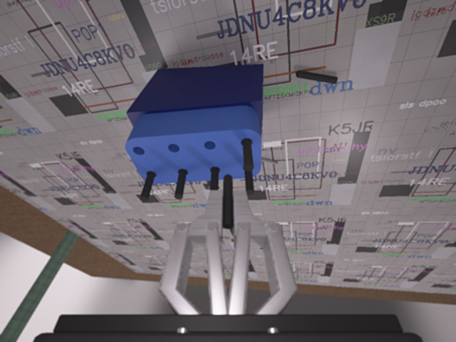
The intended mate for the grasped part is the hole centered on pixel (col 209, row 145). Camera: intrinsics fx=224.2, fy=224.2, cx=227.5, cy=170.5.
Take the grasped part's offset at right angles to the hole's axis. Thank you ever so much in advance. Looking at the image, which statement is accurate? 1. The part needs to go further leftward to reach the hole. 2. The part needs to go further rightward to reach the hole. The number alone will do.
1
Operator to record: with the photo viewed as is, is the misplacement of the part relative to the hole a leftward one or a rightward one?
Rightward
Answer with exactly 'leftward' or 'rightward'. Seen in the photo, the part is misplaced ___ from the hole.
rightward
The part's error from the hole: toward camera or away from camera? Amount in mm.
Away from camera, 6 mm.
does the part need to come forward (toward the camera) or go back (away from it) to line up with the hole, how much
forward, 6 mm
